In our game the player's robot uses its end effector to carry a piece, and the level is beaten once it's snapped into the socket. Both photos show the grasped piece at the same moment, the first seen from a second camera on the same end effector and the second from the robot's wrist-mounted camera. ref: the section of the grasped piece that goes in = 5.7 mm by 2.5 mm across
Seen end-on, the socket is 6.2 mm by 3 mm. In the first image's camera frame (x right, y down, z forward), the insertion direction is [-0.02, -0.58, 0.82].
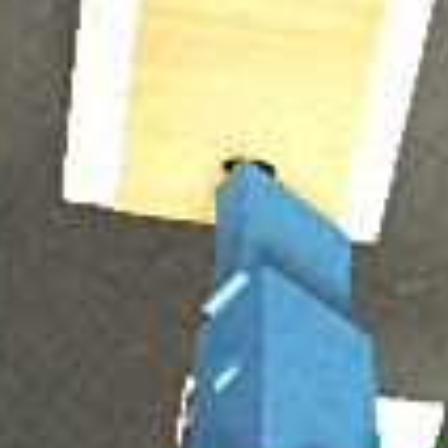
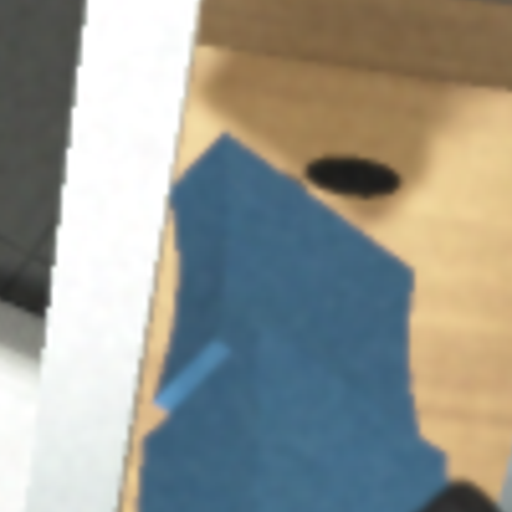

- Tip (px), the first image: (283, 187)
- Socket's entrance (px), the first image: (249, 169)
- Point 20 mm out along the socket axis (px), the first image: (246, 272)
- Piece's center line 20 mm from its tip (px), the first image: (284, 294)
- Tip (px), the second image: (293, 184)
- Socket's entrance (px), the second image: (352, 177)
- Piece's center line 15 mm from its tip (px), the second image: (294, 323)
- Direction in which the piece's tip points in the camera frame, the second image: [-0.02, -0.58, 0.82]
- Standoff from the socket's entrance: 2 mm
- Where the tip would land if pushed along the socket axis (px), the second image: (293, 164)
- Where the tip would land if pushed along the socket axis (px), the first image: (283, 176)
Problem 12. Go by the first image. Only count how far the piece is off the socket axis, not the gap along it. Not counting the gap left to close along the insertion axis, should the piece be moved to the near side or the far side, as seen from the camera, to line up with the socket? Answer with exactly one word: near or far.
near
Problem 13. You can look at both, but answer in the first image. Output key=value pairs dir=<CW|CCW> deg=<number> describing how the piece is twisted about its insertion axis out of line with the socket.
dir=CW deg=31
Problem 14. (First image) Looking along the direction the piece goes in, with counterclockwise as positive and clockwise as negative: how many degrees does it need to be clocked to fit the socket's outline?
31°
